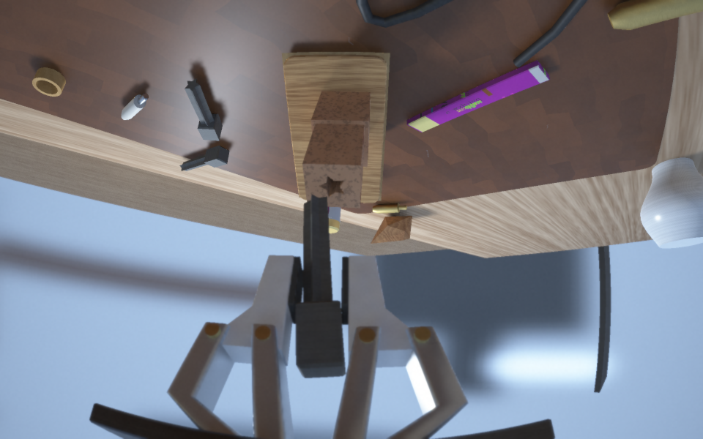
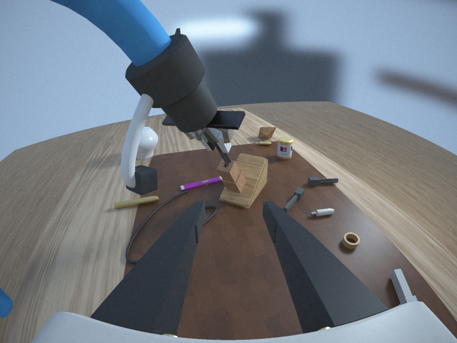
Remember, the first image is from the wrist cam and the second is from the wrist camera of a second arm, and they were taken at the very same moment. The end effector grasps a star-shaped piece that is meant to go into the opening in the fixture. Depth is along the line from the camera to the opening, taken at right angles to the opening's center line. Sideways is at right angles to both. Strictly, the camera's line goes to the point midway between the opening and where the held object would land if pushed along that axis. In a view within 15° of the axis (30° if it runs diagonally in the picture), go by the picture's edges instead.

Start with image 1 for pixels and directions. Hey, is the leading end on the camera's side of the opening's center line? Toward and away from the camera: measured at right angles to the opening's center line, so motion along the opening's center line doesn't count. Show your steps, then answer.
Image 1: leading end at (316, 202), opening at (332, 186)
Image 2: leading end at (228, 161), opening at (225, 165)
Let g be the gap along the axis, d the offset away from image 1's camera, and s the offset to the right in image 1
s ≈ -5.0 mm
In image 1 it looks 7.4 mm out along the axis: 0.64 g + 0.77 d + 0.02 s = 7.4
In image 2 it looks 6.4 mm across the axis (right is positive): 0.86 d - 0.51 s = 6.4
Solving: g = 6.3 mm, d = 4.5 mm
=> no

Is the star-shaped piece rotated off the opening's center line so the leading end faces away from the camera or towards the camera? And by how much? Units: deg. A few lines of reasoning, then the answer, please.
If it were straight, the star-shaped piece would be seen about 43° from end-on
It's seen about 46° from end-on
Its rear end leans 46 - 43 = 3° away from the camera, so its leading end points towards the camera
=> towards, 3°

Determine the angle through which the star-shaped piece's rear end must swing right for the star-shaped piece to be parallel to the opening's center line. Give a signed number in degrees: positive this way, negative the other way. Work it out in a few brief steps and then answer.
Leading end at (316, 202)
50 mm back along its center line: (319, 316)
If it were straight, that would be at (294, 309)
The difference has a component of 26.0 px right
At about 3.17 px/mm, that's 26.0 / 3.17 = 8.2 mm
Its rear end leans asin(8.2 / 50) = 9° that way, so its leading end points left
=> -9

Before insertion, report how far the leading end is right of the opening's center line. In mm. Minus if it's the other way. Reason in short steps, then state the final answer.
Leading end at (316, 202), opening at (332, 186)
Gap along the axis ≈ 6.4 mm
Pushed straight in, it lands at (319, 192)
Its miss has a component of 11.9 px left
Scale that way ≈ 2.4 px/mm
Offset = 11.9 / 2.4 = 5.0 mm
=> -5.0
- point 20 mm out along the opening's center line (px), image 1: (326, 220)
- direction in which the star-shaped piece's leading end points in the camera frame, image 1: [-0.08, -0.76, 0.65]
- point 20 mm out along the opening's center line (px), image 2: (221, 157)
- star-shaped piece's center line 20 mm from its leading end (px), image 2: (223, 153)
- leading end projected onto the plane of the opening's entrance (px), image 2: (229, 164)
